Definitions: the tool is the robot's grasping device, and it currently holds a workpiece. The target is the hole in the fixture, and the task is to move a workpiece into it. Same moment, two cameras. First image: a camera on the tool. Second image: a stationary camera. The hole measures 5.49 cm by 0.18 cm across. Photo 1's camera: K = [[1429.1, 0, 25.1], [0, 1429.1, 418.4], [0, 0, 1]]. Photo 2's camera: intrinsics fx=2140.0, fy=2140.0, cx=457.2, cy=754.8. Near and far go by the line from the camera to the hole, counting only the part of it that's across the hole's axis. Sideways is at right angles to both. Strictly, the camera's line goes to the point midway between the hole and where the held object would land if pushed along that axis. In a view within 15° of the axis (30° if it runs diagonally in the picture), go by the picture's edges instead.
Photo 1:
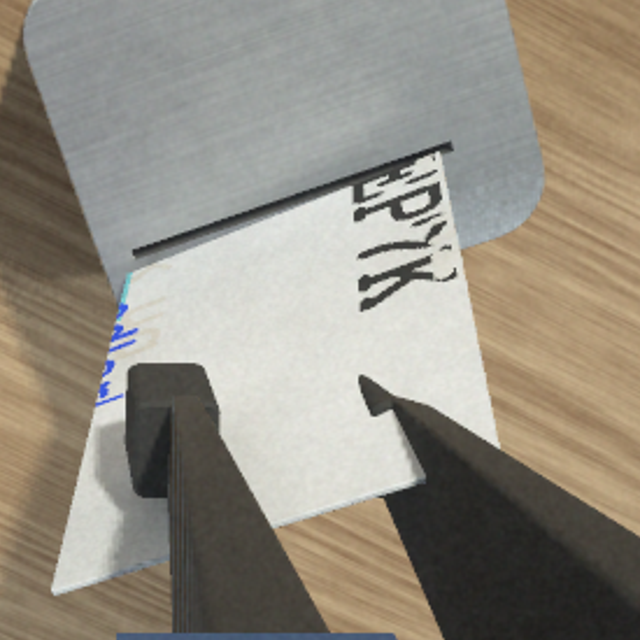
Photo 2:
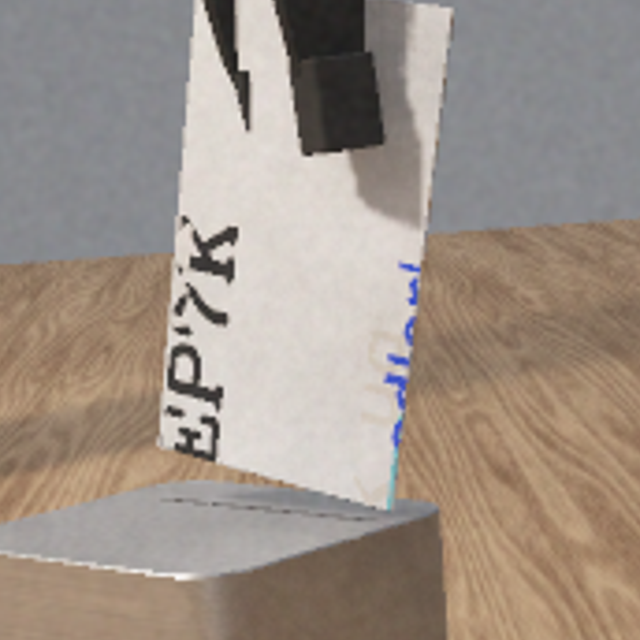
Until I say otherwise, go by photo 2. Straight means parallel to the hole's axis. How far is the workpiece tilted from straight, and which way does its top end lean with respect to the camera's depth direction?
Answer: 3 degrees, top end toward the camera
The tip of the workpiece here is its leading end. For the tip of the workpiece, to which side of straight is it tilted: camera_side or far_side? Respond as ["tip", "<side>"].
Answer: ["tip", "far_side"]
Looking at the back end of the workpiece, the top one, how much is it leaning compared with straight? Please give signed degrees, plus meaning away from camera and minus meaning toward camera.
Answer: -3°
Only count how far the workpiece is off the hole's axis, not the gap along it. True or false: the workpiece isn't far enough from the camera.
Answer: True
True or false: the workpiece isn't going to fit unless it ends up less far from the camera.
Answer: False
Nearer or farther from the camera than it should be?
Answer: nearer
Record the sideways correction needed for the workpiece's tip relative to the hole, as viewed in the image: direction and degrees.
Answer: Right, 11°
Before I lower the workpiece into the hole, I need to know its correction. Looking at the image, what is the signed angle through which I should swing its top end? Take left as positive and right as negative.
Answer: 11°
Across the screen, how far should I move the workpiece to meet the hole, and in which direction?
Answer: 2.0 mm to the left
